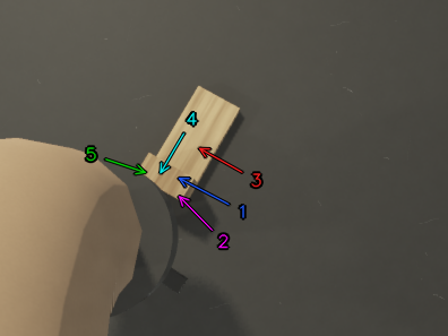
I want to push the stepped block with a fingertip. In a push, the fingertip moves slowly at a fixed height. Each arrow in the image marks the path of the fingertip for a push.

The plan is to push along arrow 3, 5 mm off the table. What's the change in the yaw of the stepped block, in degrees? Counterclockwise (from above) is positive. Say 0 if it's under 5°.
20
